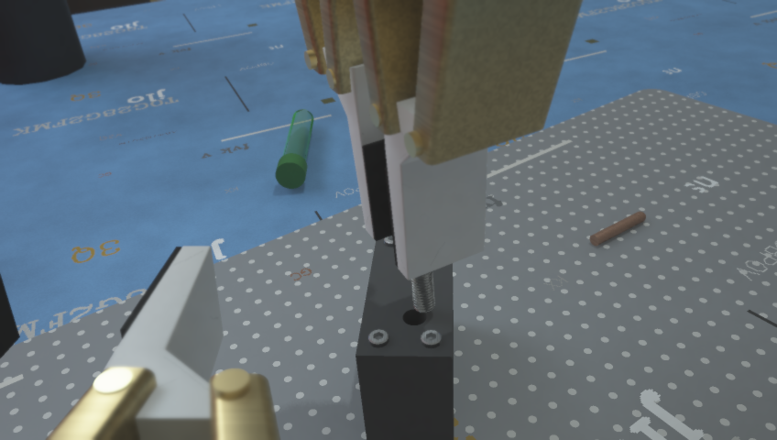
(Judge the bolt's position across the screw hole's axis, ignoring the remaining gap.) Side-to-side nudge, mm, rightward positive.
-2.8 mm
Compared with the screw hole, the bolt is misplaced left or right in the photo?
Right
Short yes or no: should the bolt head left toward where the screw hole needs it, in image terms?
Yes
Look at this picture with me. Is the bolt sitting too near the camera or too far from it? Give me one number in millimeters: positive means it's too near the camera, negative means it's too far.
-1.4 mm
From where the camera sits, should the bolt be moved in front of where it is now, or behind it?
in front
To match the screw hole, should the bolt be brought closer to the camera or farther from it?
Closer
